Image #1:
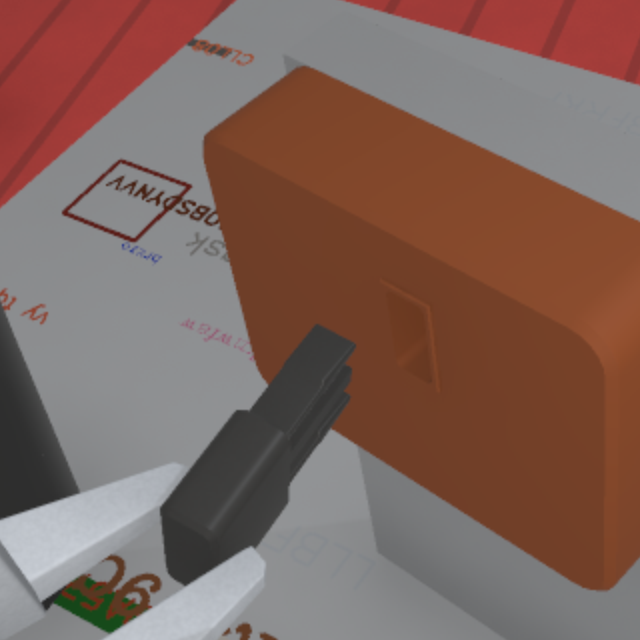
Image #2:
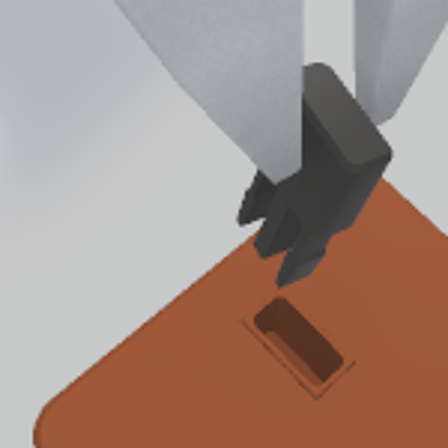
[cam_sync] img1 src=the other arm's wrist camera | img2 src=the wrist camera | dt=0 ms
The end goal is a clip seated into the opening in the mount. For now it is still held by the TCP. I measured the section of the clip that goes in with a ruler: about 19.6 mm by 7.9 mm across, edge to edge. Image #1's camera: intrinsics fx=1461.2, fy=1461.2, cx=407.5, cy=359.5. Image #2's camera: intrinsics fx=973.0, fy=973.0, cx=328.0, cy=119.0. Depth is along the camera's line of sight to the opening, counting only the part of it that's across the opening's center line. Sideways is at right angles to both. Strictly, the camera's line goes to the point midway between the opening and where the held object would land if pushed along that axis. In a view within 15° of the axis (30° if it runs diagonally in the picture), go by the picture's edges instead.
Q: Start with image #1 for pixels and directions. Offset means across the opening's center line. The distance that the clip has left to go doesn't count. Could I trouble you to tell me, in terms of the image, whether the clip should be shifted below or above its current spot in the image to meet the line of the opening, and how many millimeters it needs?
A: Below, 5.8 mm

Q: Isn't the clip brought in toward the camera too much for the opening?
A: Yes

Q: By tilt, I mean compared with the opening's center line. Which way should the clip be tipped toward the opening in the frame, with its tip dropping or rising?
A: dropping

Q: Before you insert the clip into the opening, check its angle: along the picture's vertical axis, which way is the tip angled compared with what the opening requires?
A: Up

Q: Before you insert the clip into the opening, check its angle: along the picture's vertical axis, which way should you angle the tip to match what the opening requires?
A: Down

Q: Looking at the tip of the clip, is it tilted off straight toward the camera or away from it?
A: Away

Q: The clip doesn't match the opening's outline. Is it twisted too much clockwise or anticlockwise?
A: clockwise

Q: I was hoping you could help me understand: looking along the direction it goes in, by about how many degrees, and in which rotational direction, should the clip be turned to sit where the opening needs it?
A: 13° counterclockwise

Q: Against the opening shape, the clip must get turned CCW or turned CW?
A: CCW
